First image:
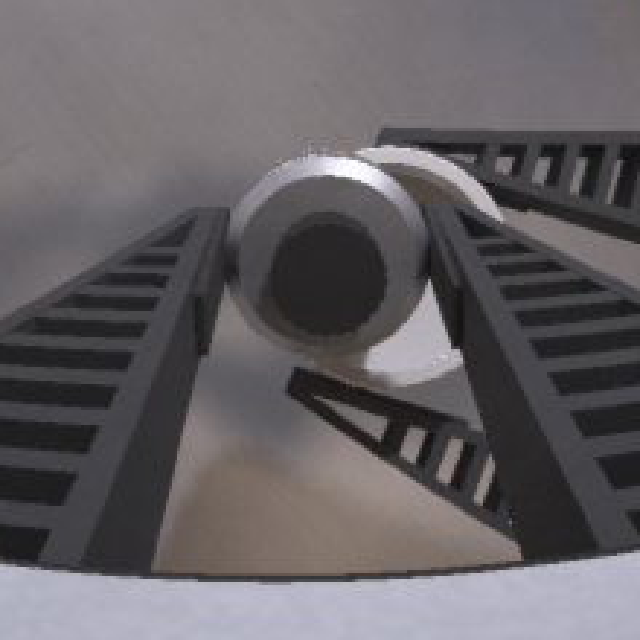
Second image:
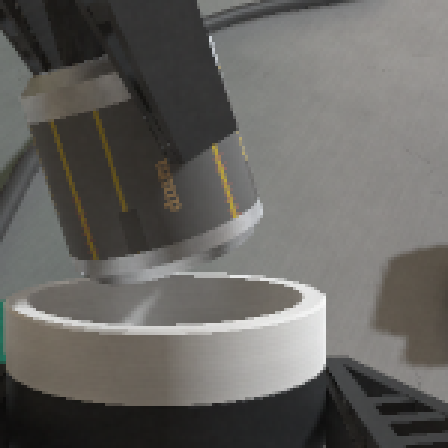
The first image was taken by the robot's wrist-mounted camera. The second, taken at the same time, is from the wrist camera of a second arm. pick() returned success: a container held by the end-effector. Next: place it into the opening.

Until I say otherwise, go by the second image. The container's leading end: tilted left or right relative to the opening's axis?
right
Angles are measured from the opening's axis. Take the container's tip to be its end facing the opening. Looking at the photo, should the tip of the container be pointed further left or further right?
It should be pointed further left.
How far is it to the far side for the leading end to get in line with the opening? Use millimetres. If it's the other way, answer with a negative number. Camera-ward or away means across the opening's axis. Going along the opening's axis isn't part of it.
-11
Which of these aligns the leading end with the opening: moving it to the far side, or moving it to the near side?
near side
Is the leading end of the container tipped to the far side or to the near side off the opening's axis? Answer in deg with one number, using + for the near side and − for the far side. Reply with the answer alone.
-7
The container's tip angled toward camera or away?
away
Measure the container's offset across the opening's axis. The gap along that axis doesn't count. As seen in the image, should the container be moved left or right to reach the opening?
Left
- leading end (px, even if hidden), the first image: (325, 232)
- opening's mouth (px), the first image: (389, 265)
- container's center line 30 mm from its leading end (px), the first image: (327, 266)
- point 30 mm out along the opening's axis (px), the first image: (406, 233)
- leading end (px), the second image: (172, 252)
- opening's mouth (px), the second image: (164, 296)
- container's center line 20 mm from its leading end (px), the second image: (127, 107)
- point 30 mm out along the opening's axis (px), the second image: (161, 46)
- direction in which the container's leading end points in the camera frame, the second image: [0.29, 0.96, 0.03]
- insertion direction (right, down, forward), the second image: [0.01, 1.00, -0.08]
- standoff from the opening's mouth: 4 mm
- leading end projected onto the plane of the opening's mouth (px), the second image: (173, 281)
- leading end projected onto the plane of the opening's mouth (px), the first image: (325, 236)
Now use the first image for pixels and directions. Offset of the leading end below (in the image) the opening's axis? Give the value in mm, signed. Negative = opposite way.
-5
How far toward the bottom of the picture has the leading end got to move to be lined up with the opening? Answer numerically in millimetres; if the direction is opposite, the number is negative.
5
